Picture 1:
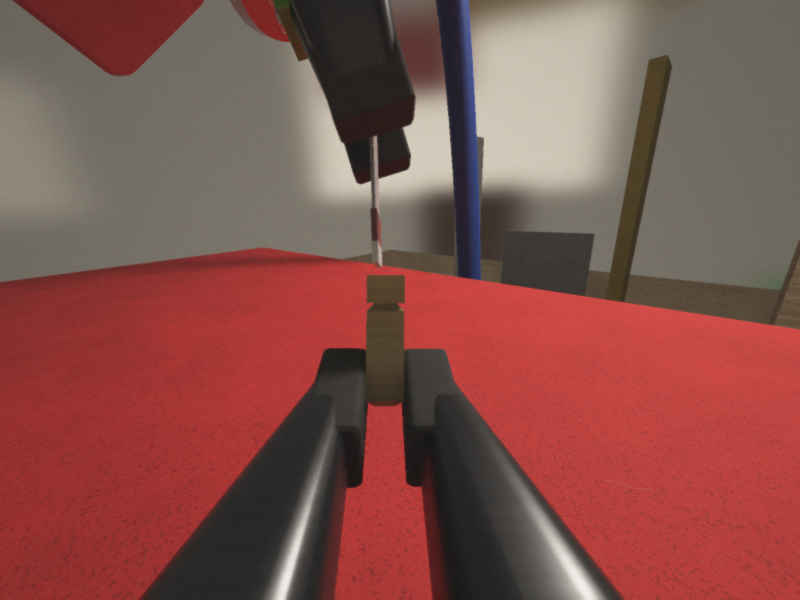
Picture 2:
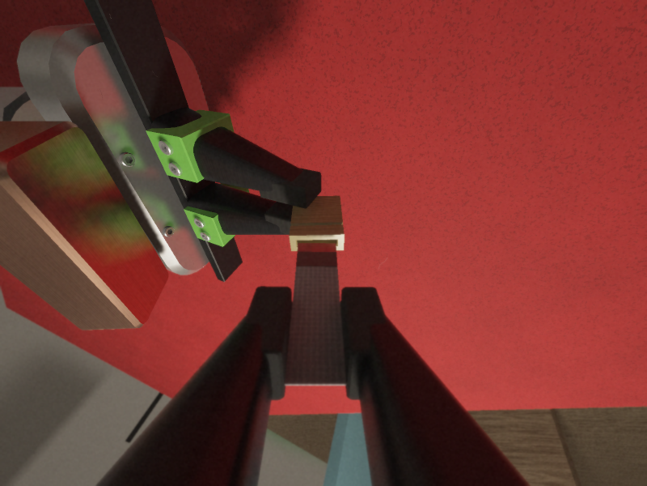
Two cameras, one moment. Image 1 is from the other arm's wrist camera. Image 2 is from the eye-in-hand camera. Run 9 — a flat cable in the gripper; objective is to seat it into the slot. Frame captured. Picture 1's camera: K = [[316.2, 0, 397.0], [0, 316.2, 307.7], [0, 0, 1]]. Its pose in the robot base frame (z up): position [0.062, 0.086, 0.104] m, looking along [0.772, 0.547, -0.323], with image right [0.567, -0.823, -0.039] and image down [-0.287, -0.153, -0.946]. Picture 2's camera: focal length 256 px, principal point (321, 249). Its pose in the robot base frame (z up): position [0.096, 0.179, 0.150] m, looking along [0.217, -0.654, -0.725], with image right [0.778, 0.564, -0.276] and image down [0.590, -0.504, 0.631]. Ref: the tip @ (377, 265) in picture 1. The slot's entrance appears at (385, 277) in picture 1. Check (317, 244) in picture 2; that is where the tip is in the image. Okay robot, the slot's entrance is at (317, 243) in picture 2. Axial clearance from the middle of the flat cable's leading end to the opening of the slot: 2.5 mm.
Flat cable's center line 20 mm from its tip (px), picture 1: (374, 165)
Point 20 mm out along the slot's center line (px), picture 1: (386, 178)
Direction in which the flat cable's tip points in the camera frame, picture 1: [0.03, 1.00, 0.04]
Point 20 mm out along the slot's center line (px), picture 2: (316, 293)
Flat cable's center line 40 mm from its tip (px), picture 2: (315, 376)
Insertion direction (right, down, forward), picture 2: [-0.01, -0.70, 0.72]
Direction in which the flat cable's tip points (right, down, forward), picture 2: [-0.01, -0.67, 0.74]
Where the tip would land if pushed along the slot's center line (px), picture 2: (317, 239)
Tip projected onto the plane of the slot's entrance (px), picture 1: (377, 277)
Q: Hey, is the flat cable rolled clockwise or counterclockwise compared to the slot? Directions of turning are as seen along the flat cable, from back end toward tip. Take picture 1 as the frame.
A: Clockwise
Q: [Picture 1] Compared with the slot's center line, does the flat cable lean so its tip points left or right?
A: Right
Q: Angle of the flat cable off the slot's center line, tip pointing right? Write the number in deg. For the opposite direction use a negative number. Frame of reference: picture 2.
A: 0
